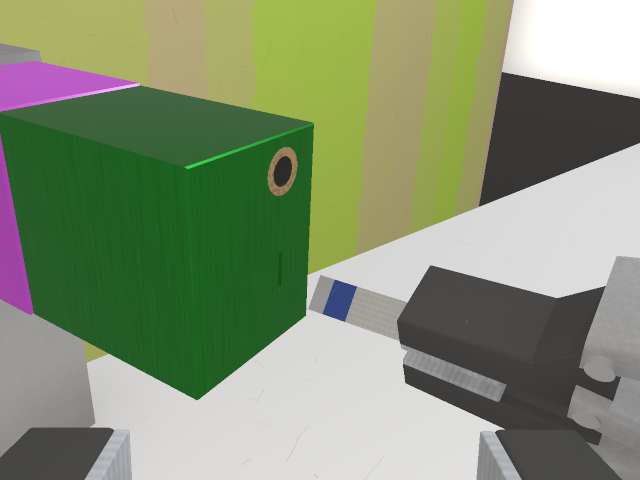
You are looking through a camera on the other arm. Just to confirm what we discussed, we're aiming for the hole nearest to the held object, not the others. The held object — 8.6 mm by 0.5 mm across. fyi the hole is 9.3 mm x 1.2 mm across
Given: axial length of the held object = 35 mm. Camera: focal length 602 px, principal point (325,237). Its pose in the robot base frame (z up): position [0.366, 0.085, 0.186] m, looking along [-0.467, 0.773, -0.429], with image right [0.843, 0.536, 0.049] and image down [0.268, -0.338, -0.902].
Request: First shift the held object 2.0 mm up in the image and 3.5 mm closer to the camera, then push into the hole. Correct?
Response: Not yet. Turn the held object 38° counterclockwise, as seen from its rear end. Then make that move, and slide it straight in.
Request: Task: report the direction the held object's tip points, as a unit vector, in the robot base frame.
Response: [-1.00, -0.02, -0.03]
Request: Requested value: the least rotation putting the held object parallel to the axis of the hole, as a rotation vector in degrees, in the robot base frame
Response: [0, 2, -1]
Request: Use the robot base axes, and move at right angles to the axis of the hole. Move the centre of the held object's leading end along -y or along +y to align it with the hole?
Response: -y
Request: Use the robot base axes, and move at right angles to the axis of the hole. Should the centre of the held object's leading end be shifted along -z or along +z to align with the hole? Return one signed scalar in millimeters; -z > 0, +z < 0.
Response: -3.6
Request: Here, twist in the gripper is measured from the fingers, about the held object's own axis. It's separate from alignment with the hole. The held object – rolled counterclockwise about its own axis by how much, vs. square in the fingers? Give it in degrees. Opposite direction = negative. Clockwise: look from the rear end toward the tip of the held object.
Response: 29
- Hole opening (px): (280,270)
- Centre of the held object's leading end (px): (314,292)
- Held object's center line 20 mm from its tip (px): (390,317)
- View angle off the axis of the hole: 59°
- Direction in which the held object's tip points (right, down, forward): [-0.85, -0.24, 0.47]
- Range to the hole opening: 14.5 cm
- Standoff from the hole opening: 8.8 mm
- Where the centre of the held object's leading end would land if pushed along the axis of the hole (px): (284,281)
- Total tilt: 2°
